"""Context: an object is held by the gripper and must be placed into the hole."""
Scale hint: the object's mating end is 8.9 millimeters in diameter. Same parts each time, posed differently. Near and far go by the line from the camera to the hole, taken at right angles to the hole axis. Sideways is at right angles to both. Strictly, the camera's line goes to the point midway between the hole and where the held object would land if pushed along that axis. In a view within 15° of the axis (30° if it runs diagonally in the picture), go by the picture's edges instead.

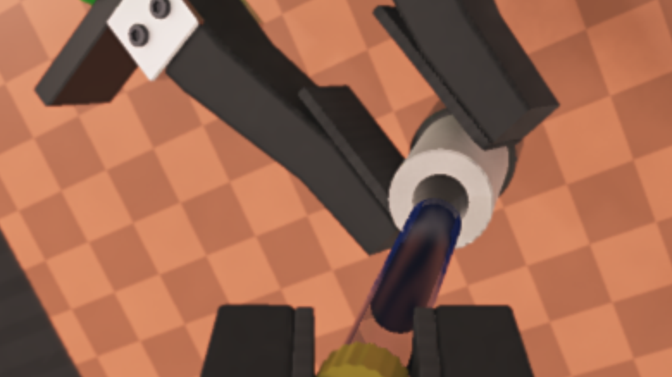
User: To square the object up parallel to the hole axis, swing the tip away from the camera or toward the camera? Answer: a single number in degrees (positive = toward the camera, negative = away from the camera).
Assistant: -1
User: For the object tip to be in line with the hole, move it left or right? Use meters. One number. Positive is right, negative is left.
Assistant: -0.001
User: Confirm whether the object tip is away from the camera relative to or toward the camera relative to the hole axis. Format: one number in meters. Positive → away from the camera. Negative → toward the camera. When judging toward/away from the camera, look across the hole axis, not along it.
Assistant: -0.002
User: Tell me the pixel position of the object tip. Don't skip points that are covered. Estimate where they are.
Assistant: [435, 222]
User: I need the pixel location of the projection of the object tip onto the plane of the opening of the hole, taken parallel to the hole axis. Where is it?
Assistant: [449, 193]
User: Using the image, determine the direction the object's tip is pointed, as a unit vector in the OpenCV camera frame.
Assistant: [0.26, -0.44, 0.86]

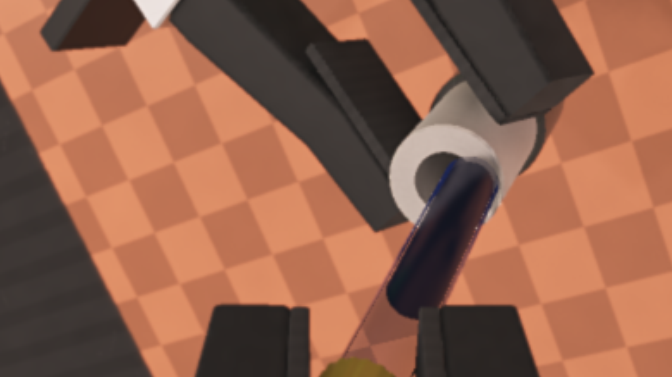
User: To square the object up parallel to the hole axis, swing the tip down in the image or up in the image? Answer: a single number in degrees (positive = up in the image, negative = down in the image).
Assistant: -7
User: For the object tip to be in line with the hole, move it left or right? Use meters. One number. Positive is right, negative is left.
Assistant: -0.004
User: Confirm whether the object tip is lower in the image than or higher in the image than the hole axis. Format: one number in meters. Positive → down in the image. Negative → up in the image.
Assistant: -0.001
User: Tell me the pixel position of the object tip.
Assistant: [472, 179]
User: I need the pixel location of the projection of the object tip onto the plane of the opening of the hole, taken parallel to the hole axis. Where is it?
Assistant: [473, 178]
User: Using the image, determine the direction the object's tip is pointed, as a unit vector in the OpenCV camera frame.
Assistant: [0.36, -0.57, 0.74]

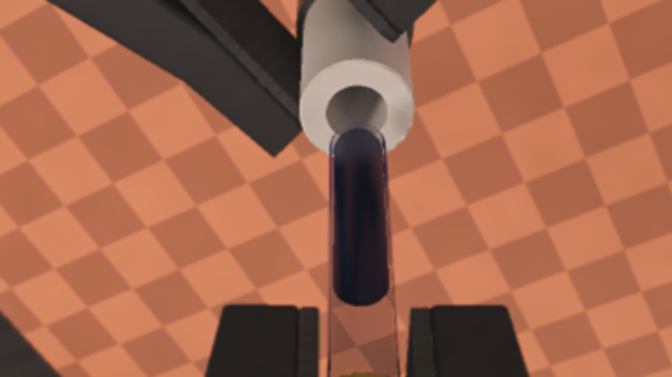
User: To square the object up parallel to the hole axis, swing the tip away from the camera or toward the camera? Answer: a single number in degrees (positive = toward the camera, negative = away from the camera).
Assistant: 0
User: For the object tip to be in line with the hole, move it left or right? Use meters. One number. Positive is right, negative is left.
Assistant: 0.000
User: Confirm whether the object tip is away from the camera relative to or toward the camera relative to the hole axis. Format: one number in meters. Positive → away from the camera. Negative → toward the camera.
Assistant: 0.000
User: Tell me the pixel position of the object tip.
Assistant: [357, 144]
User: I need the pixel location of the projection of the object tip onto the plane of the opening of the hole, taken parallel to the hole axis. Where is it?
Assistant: [356, 113]
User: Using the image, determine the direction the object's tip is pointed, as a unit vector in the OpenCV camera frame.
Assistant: [0.03, -0.69, 0.73]

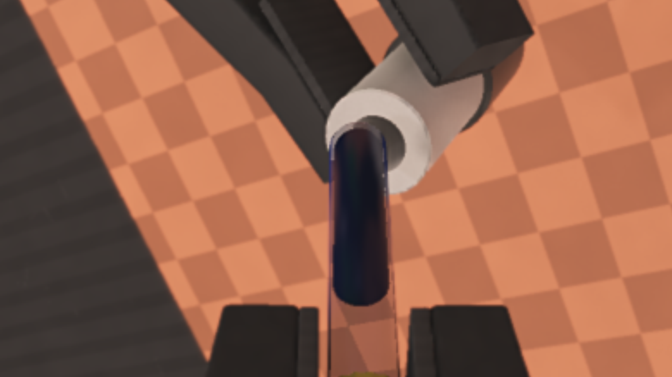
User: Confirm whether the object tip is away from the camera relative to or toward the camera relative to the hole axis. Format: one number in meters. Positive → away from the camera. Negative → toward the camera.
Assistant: -0.003
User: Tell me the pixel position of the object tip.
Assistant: [357, 144]
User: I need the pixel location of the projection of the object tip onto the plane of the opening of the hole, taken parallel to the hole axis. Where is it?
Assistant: [378, 122]
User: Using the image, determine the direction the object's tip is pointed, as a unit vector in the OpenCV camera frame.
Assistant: [0.03, -0.69, 0.73]

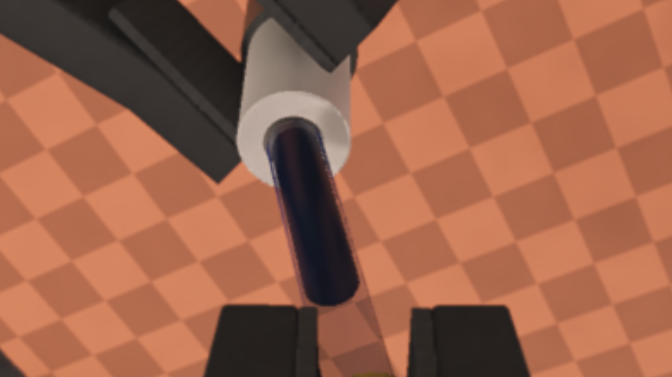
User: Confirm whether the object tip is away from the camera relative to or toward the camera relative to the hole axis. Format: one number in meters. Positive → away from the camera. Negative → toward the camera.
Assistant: -0.004
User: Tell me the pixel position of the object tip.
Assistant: [293, 143]
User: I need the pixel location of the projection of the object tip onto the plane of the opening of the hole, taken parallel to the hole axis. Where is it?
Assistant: [295, 120]
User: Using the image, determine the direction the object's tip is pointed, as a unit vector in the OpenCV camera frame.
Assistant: [-0.14, -0.69, 0.71]

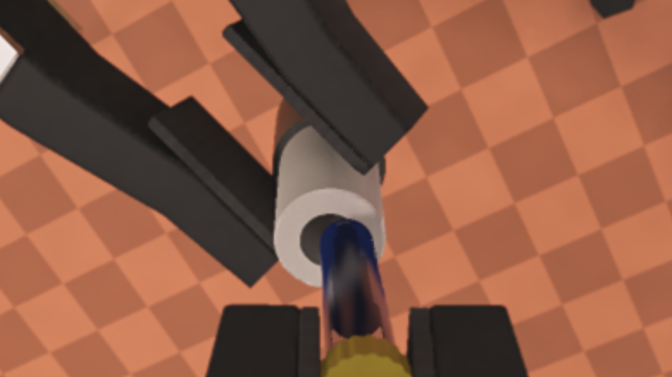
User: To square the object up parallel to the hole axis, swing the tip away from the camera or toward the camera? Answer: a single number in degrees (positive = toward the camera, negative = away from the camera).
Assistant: 12
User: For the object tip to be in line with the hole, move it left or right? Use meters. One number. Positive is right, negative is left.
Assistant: -0.003
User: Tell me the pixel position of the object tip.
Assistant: [346, 243]
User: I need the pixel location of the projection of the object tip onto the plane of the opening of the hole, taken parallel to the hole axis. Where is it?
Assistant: [346, 240]
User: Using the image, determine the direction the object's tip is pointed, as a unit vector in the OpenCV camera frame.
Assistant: [0.02, -0.38, 0.92]

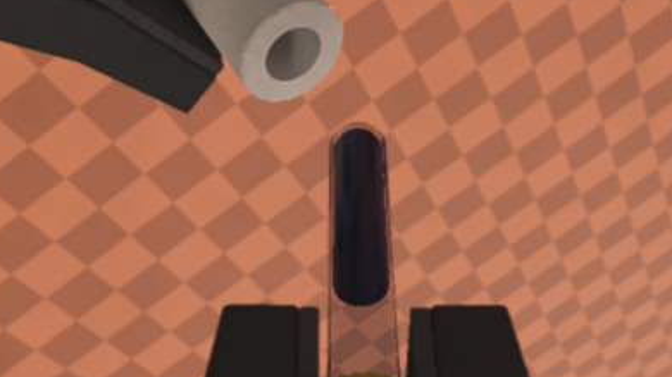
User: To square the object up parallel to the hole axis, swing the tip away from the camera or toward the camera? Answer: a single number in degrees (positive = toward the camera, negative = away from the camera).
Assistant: 25
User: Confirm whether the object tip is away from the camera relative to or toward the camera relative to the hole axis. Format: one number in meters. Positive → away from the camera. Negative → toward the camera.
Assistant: 0.004
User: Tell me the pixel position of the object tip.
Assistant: [357, 144]
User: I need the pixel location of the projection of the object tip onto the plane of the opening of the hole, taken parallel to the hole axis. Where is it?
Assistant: [302, 72]
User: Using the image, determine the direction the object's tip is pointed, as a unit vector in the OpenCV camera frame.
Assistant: [0.03, -0.69, 0.73]

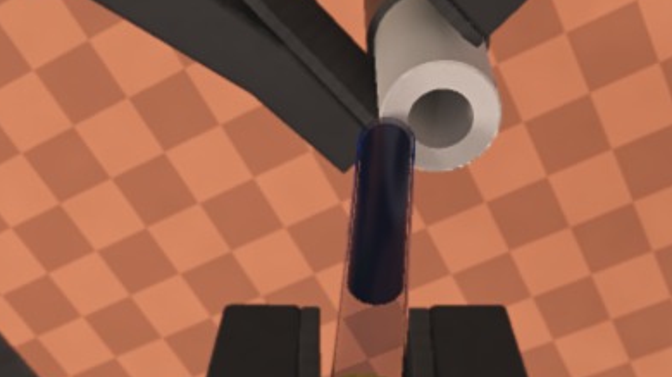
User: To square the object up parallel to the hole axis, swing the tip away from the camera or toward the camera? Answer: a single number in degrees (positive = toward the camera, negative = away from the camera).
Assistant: -5
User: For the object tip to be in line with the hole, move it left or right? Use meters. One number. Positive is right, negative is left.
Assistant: 0.008
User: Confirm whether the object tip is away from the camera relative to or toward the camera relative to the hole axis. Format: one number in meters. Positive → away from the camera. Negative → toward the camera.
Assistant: 0.002
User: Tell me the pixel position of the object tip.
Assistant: [387, 139]
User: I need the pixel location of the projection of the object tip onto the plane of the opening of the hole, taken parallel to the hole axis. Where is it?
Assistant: [386, 137]
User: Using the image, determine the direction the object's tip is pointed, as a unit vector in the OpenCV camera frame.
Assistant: [0.11, -0.70, 0.70]
